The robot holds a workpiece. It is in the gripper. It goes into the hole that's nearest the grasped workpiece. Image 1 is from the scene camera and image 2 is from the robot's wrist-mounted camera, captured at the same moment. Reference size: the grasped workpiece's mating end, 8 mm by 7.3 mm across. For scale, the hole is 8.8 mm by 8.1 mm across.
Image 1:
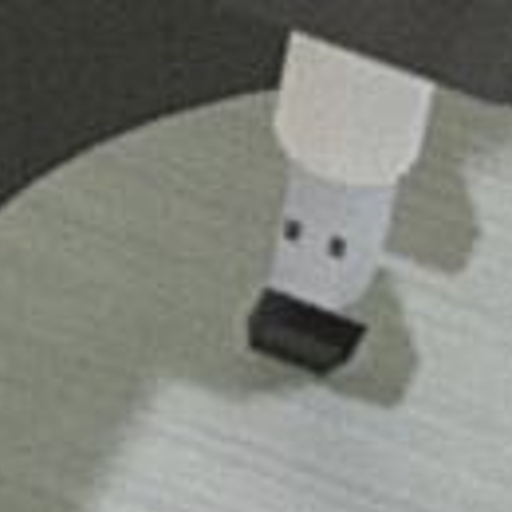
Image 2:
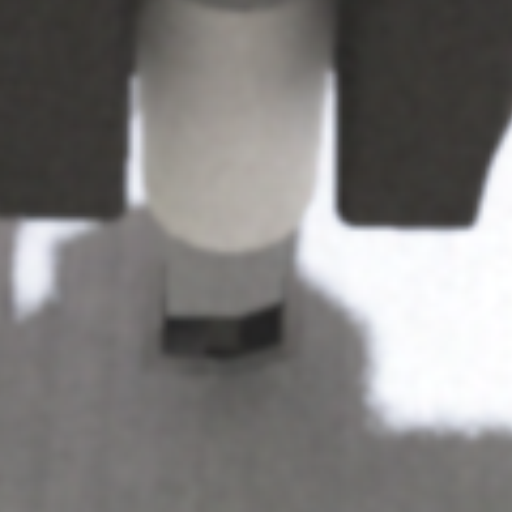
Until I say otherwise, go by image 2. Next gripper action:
It's lined up and straight, so guide it straight in.
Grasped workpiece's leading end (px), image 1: (315,274)
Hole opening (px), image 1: (301,334)
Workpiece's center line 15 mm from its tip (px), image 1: (353,106)
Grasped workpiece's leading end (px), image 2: (225,260)
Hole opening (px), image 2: (224,298)
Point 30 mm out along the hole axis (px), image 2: (233,72)
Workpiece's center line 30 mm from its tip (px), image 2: (236,16)
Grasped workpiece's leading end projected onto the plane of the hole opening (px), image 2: (224,298)
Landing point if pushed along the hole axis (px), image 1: (301,334)
